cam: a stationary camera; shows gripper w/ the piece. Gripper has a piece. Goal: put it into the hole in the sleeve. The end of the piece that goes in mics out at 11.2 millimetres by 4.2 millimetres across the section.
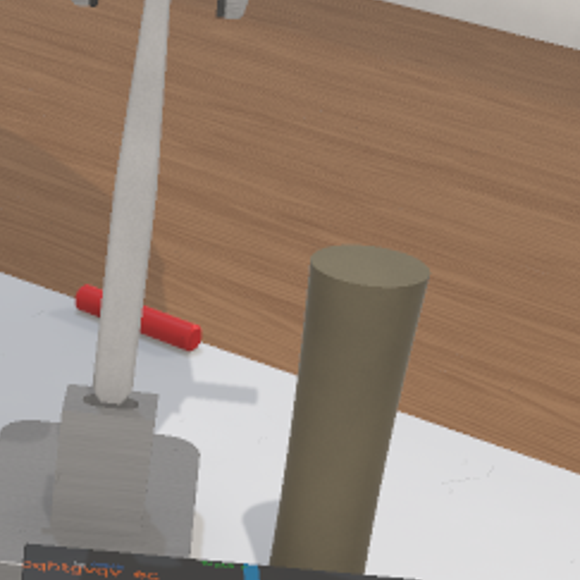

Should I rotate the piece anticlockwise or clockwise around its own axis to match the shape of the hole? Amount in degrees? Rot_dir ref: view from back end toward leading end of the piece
Unclear from this view: probably between 19° clockwise and 9° anticlockwise. I'd look again from closer, or from another side.

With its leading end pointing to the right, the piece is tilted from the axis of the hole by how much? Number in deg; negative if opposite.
0
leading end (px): (110, 401)
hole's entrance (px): (110, 401)
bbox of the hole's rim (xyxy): [83, 394, 138, 409]
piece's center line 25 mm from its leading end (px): (120, 317)
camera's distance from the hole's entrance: 61.9 cm
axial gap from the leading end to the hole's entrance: 0.2 mm
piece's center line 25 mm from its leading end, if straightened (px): (120, 317)
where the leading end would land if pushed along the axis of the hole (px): (110, 401)
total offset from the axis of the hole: 0.0 mm
